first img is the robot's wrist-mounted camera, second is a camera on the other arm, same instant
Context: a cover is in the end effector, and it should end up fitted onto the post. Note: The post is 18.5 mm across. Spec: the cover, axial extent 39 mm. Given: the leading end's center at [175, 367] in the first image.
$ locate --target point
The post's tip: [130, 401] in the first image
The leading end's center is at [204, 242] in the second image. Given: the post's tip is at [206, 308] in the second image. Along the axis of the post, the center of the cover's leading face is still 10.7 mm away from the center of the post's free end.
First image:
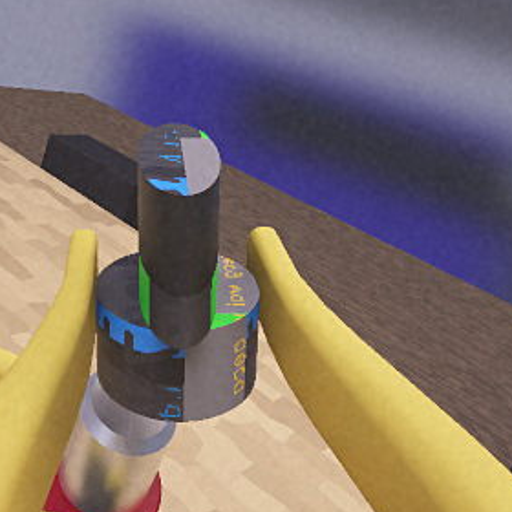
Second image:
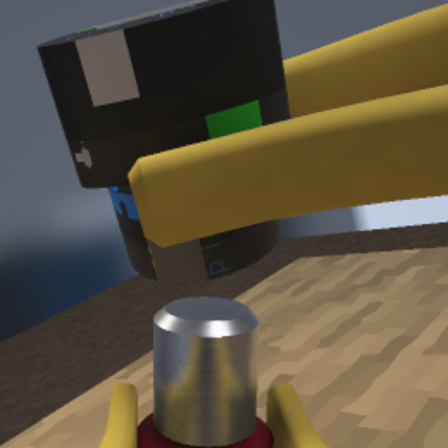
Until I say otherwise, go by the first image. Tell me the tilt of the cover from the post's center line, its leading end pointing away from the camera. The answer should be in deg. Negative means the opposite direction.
-9
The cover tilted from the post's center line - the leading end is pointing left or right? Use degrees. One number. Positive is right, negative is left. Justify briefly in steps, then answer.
Leading end at [175, 367]
30 mm back along its center line: [177, 206]
If it were straight, that would be at [230, 236]
The difference has a component of 60.8 px left
At about 6.42 px/mm, that's 60.8 / 6.42 = 9.5 mm
Its back end leans asin(9.5 / 30) = 18° that way, so its leading end points right
=> 18
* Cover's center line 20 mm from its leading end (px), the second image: [180, 136]
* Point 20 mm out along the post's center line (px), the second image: [208, 193]
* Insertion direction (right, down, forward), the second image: [0.00, 0.98, 0.22]
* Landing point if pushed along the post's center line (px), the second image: [203, 299]
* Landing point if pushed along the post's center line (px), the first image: [159, 407]
